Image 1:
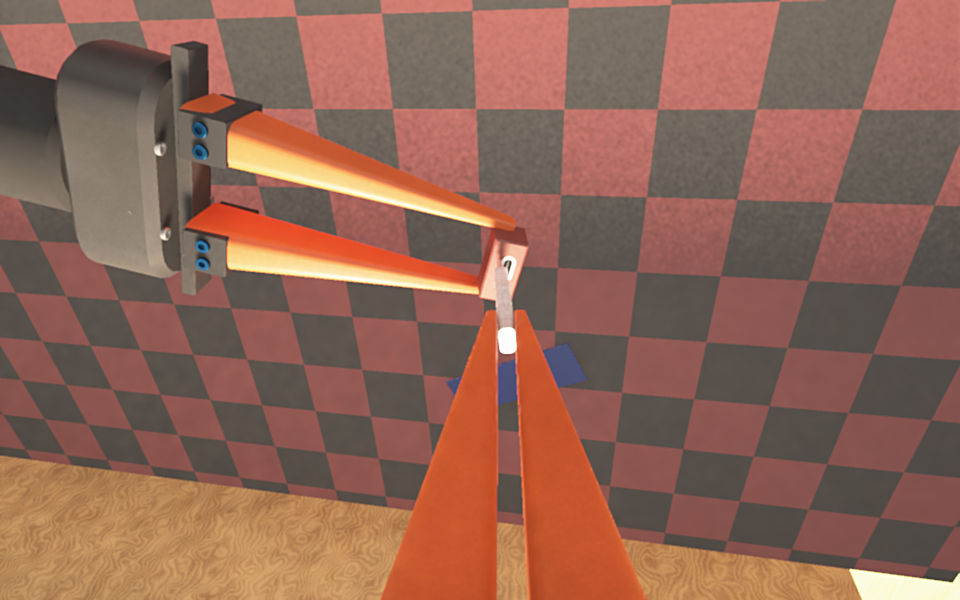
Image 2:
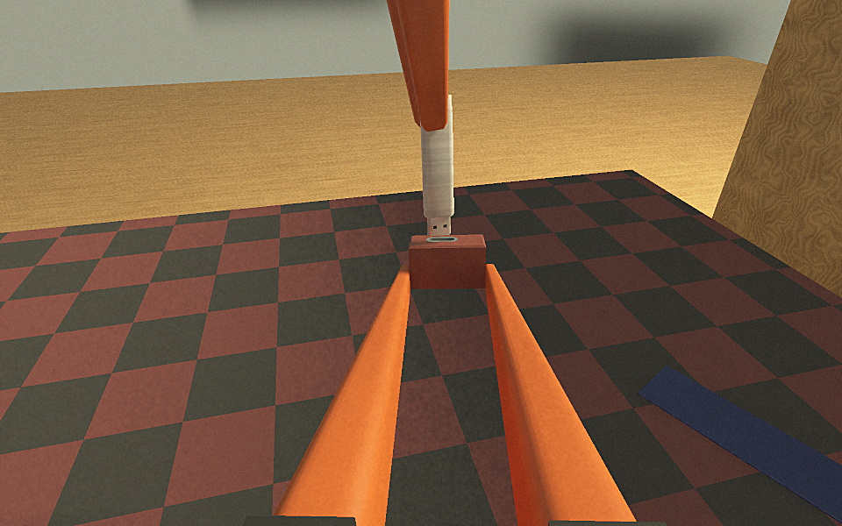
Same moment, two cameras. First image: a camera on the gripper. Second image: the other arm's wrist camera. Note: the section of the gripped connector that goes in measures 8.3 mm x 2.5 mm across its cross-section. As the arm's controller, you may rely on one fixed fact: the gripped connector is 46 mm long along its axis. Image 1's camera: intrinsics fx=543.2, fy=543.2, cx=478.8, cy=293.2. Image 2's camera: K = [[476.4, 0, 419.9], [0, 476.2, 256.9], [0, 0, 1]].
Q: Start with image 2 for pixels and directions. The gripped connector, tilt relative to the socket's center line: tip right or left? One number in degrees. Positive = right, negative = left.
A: 0

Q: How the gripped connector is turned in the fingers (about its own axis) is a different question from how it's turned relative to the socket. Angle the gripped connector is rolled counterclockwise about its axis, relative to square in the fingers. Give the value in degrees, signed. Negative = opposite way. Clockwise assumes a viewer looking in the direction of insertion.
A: 2

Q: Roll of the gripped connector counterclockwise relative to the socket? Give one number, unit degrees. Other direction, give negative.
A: 18

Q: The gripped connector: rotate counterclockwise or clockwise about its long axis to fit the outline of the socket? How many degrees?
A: 18° clockwise

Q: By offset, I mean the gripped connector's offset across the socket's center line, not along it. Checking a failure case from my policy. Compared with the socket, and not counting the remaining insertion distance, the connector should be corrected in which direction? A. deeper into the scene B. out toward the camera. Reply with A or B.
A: A

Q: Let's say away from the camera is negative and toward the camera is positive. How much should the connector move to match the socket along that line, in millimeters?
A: -3.0 mm
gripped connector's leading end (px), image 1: [500, 269]
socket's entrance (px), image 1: [506, 269]
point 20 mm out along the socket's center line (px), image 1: [510, 296]
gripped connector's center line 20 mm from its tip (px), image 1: [502, 296]
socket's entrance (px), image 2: [441, 239]
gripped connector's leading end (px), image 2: [439, 234]
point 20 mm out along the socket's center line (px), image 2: [441, 184]
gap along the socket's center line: 2.7 mm
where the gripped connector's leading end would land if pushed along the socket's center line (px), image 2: [439, 242]
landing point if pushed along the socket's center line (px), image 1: [499, 265]
